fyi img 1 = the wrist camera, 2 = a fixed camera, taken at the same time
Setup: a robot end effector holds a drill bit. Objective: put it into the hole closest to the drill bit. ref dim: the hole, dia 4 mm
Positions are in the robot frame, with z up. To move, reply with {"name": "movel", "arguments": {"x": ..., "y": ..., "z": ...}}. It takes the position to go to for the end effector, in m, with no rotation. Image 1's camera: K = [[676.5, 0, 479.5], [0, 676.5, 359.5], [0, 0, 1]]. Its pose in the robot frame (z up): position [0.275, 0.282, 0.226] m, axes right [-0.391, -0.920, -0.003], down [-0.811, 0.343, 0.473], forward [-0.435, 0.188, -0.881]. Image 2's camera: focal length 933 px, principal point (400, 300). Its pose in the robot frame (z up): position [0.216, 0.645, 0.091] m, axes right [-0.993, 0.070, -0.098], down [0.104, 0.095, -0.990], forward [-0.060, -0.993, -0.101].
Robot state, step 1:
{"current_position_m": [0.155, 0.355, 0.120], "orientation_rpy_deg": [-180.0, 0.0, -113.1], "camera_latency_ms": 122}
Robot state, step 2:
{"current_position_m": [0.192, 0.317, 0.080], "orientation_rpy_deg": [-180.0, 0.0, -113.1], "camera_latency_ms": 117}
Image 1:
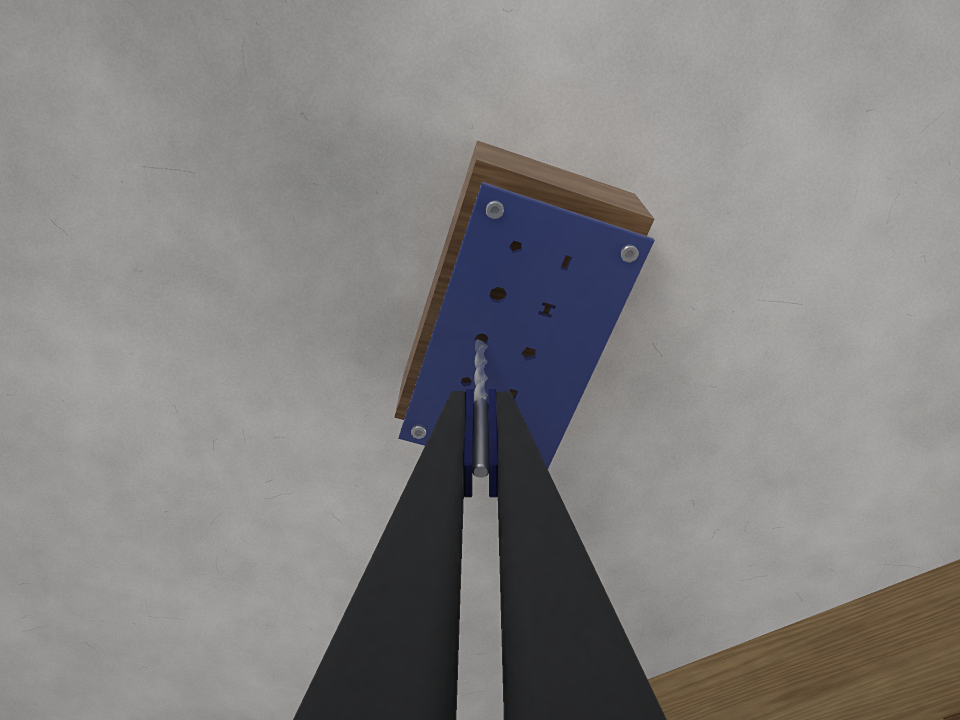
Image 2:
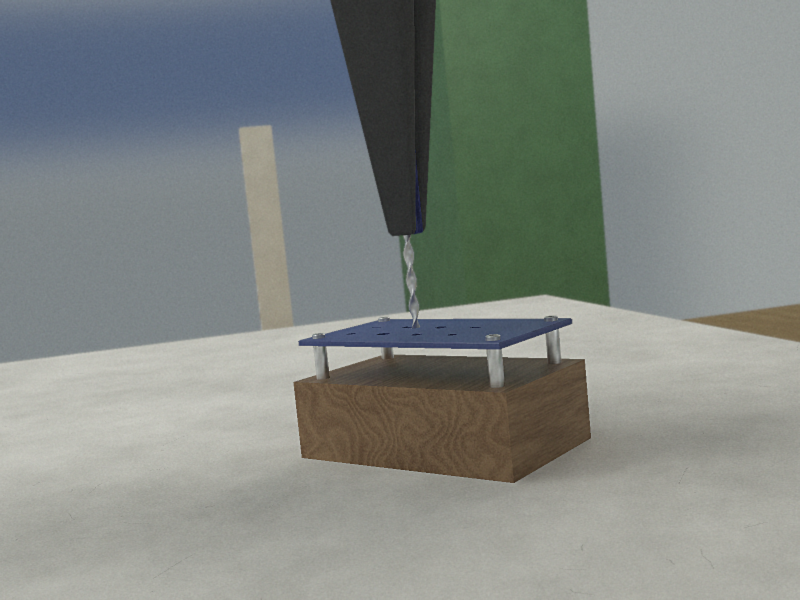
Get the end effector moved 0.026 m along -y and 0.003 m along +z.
{"name": "movel", "arguments": {"x": 0.192, "y": 0.291, "z": 0.083}}

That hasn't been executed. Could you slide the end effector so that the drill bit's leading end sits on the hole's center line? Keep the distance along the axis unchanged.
{"name": "movel", "arguments": {"x": 0.192, "y": 0.317, "z": 0.080}}

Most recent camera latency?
117 ms
